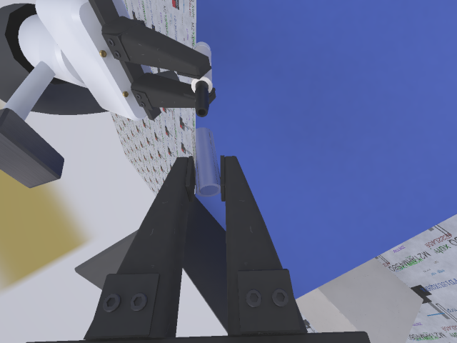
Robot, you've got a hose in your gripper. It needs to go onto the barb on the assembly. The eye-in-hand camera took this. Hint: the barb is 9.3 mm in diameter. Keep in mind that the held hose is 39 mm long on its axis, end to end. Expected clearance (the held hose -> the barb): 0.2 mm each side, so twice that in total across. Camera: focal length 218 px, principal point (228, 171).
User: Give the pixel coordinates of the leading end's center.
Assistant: (201, 135)
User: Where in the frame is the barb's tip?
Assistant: (201, 112)
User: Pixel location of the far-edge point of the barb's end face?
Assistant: (201, 117)
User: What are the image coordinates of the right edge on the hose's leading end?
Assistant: (212, 134)
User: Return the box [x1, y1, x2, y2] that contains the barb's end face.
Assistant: [195, 107, 207, 117]
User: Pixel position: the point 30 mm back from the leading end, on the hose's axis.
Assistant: (207, 176)
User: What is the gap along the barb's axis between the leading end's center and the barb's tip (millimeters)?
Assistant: 12 mm
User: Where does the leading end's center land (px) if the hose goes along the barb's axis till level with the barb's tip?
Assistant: (201, 122)
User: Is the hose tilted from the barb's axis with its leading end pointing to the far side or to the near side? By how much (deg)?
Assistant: Near side, 3°
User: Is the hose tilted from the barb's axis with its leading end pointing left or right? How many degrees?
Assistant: Left, 5°
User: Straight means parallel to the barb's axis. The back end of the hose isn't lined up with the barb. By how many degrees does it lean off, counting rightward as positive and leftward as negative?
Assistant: +5°
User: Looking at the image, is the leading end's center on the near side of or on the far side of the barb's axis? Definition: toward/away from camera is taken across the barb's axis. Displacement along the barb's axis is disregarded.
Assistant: Far side
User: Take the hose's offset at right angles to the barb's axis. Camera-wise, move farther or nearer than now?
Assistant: Nearer
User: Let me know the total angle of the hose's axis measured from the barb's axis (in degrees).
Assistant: 6°
